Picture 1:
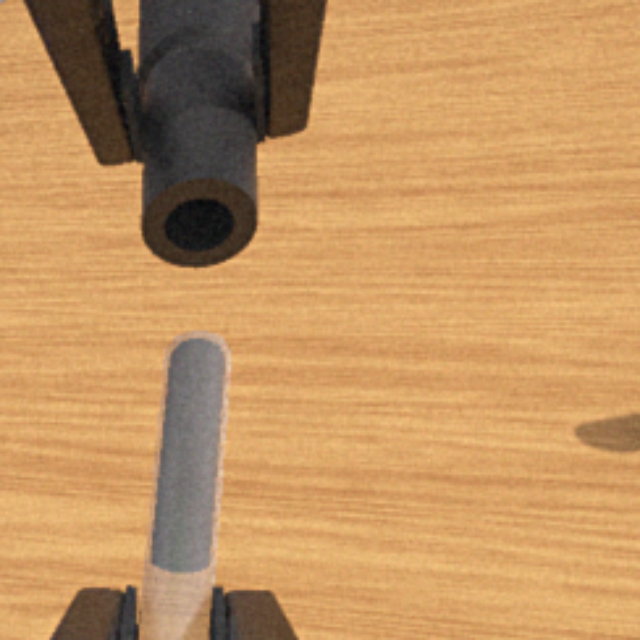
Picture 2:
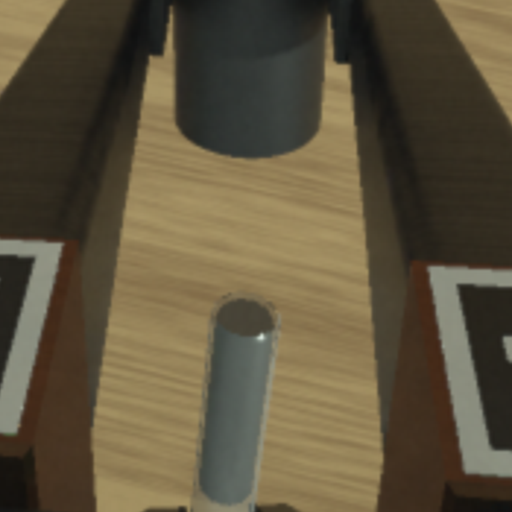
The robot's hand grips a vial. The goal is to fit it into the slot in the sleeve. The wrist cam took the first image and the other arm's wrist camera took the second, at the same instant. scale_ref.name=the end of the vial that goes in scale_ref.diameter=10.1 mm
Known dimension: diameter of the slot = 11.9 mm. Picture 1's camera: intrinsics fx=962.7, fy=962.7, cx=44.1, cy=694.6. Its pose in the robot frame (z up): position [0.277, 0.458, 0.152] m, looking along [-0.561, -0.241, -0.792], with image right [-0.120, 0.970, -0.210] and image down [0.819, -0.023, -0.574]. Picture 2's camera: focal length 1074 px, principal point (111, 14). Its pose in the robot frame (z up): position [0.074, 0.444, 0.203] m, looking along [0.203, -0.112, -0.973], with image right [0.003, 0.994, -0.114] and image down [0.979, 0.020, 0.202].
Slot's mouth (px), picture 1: (199, 225)
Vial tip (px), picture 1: (198, 350)
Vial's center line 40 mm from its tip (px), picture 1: (177, 586)
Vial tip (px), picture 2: (246, 313)
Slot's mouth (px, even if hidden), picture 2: (247, 115)
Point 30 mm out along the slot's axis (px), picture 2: (242, 283)
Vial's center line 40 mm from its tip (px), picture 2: (223, 499)
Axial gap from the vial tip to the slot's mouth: 30.0 mm
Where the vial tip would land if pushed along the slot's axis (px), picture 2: (251, 141)
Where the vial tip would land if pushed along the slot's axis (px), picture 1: (199, 196)
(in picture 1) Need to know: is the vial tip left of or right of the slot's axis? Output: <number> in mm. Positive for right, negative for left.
0.0
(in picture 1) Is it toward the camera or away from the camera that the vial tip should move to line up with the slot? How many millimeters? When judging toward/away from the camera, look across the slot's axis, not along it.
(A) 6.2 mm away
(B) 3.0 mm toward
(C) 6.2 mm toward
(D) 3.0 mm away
A
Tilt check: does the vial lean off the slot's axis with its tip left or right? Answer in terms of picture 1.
Right
